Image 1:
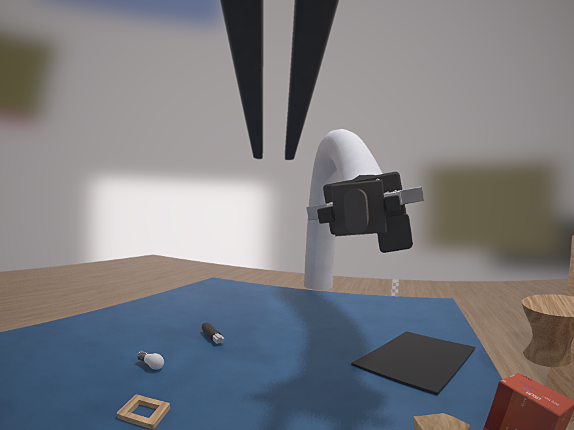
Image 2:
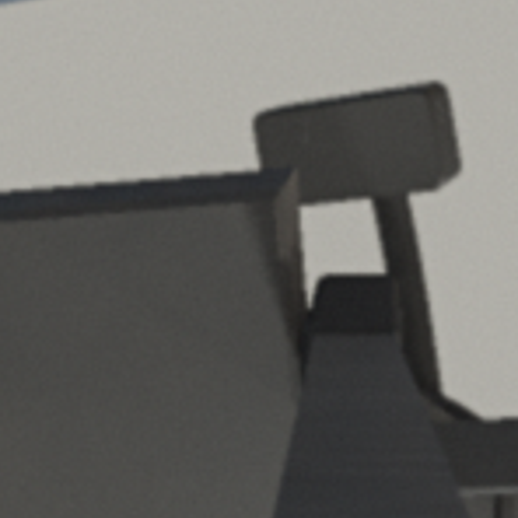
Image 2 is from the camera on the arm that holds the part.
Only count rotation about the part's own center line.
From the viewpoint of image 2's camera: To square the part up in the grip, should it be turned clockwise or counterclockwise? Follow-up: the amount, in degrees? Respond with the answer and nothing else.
Clockwise, 5°
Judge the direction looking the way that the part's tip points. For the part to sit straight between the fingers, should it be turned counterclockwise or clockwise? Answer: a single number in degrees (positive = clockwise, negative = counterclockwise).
5
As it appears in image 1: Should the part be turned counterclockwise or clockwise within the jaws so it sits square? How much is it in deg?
Counterclockwise, 5°
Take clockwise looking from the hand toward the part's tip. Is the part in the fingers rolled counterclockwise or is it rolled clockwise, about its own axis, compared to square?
Counterclockwise
